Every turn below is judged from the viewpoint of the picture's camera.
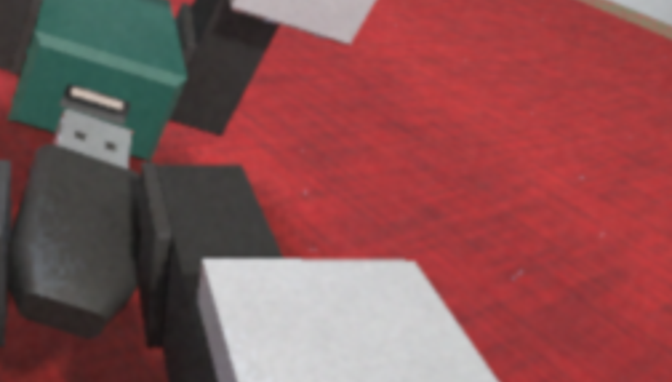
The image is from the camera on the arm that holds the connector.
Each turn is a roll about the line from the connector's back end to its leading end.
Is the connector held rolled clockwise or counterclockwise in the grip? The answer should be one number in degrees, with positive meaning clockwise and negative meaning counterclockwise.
16.7
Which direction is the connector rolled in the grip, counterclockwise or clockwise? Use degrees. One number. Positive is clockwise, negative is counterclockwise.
16.7
